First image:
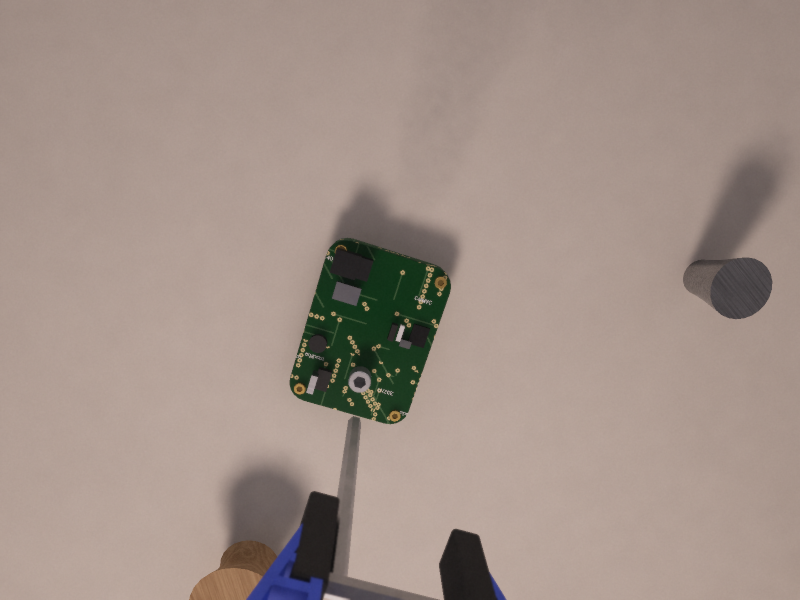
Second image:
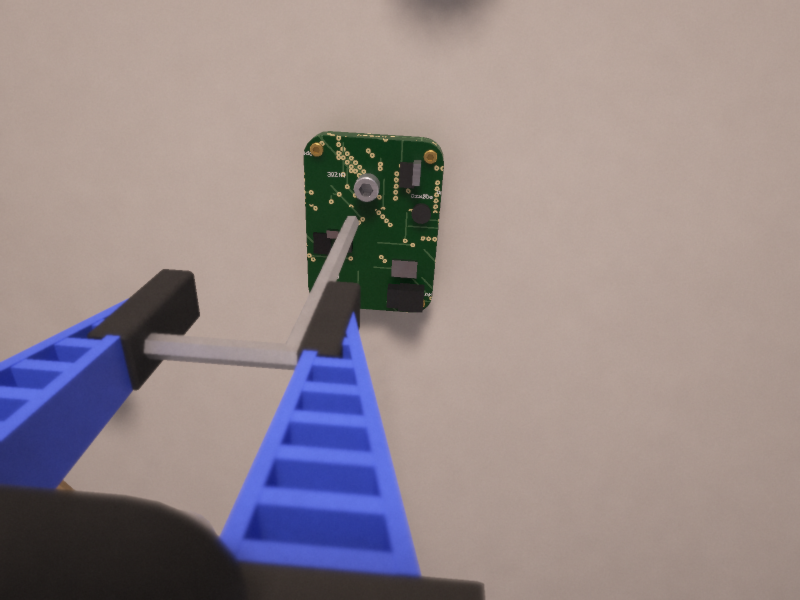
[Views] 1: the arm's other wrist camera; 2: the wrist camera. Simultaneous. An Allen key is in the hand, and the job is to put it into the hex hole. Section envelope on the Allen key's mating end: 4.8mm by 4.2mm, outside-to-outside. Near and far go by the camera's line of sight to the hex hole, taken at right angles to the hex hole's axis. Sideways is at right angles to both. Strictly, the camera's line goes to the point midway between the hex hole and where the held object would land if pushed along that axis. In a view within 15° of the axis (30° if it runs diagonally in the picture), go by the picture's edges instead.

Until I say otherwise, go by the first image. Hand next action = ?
It's lined up and straight, so push it straight in.
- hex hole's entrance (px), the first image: (359, 382)
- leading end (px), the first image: (354, 421)
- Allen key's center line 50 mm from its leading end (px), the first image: (344, 507)
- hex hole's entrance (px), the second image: (366, 190)
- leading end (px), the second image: (352, 221)
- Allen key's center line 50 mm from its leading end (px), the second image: (320, 292)
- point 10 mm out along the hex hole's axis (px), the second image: (362, 197)
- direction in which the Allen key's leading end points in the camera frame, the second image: [0.06, -0.46, 0.88]
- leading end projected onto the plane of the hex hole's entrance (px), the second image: (366, 190)
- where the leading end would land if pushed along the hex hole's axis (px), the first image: (359, 382)
